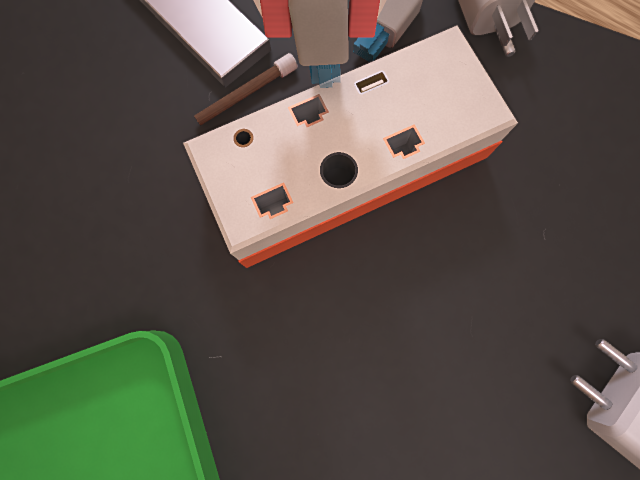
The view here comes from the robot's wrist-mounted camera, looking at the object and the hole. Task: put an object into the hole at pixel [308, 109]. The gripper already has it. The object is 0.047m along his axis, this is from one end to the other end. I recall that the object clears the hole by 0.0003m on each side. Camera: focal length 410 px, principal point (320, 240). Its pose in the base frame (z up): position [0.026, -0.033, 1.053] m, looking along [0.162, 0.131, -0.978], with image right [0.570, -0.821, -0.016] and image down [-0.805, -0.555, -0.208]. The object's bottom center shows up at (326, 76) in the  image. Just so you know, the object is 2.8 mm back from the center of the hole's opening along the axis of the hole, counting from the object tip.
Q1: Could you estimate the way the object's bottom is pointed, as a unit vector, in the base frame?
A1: [-0.01, -0.08, -1.00]
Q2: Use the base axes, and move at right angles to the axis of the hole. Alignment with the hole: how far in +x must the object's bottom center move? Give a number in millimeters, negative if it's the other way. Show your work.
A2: Move right ≈ -7.8 mm, along [0.60, -0.80, 0.00]
Move away from the camera ≈ -13.0 mm, along [0.80, 0.60, 0.00]
x: -7.8 × 0.6 + -13.0 × 0.8 = -15.1 mm
Answer: -15.1
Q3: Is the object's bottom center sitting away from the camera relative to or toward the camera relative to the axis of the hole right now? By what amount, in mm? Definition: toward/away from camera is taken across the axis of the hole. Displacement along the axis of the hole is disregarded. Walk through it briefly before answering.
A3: Bottom at (326, 76), hole at (308, 109)
Gap along the axis ≈ 2.8 mm
Pushed straight in, it lands at (326, 80)
Its miss has a component of 28.5 px away from the camera
Scale that way ≈ 2.2 px/mm
Offset = 28.5 / 2.2 = 13.0 mm
Answer: 13.0 mm away
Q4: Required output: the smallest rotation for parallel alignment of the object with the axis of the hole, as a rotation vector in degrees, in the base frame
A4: [5, -1, 0]
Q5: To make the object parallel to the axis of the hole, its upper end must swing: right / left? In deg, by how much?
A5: 3° right
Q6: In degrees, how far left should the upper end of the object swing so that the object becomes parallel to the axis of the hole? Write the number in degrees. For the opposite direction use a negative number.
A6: -3
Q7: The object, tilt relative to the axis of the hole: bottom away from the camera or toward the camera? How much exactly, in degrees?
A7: 3° toward
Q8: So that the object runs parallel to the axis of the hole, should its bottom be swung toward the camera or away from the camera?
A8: away
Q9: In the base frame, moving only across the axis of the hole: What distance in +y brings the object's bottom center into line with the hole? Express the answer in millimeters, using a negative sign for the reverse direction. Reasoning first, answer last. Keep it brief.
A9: Move right ≈ -7.8 mm, along [0.60, -0.80, 0.00]
Move away from the camera ≈ -13.0 mm, along [0.80, 0.60, 0.00]
y: -7.8 × -0.8 + -13.0 × 0.6 = -1.6 mm
Answer: -1.6
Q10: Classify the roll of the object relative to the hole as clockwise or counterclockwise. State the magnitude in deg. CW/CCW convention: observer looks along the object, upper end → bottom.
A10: 25° clockwise
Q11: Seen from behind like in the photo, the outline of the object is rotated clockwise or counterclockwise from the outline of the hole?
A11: clockwise
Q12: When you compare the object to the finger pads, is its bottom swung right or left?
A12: right
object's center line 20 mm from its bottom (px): (322, 40)
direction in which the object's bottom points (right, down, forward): [0.08, 0.26, 0.96]
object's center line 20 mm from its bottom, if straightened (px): (326, 43)
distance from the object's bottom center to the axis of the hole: 15.1 mm
